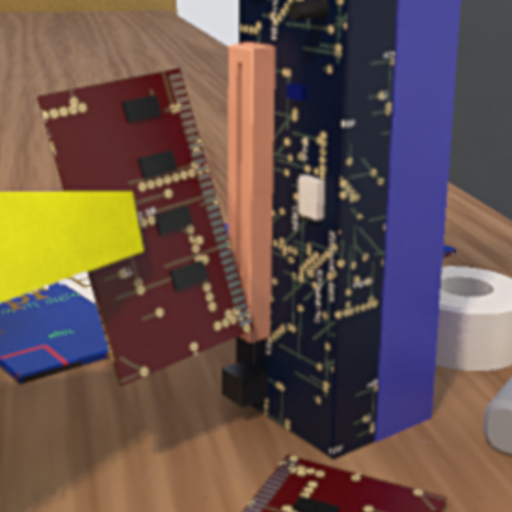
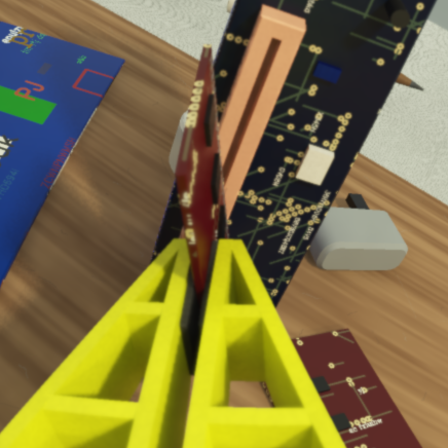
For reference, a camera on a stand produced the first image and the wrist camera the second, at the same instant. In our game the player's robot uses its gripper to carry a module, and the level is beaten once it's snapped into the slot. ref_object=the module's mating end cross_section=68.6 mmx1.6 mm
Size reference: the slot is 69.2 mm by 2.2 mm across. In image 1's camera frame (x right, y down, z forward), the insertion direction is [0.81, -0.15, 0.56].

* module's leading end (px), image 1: (215,199)
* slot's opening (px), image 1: (238,197)
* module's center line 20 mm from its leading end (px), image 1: (151,219)
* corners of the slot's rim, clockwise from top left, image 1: (236,65), (242,66), (240,321), (235,319)
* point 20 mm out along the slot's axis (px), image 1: (173,211)
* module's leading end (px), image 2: (219,178)
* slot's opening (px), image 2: (227,166)
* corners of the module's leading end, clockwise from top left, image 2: (204,49), (212,49), (233,272), (227,272)
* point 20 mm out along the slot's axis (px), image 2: (218,218)
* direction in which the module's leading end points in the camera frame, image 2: [-0.02, -0.62, 0.79]
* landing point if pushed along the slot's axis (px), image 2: (222,163)
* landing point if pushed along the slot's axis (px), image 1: (235,195)
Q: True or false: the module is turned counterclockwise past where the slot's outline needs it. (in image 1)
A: True
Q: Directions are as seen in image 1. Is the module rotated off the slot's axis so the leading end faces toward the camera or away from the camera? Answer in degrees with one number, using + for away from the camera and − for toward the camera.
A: 1.8
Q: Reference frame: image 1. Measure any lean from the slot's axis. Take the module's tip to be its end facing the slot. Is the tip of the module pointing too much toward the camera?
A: No
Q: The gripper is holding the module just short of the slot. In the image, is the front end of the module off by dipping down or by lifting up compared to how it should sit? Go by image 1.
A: up
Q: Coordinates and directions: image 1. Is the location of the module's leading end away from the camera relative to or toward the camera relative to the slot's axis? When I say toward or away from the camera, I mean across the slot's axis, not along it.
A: away
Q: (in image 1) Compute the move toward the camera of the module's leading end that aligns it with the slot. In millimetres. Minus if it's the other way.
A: 1.1
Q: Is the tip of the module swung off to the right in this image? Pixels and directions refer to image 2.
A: No.
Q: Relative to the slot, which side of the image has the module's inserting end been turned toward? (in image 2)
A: Left
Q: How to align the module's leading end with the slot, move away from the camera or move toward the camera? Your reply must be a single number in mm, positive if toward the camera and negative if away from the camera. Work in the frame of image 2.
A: -0.5
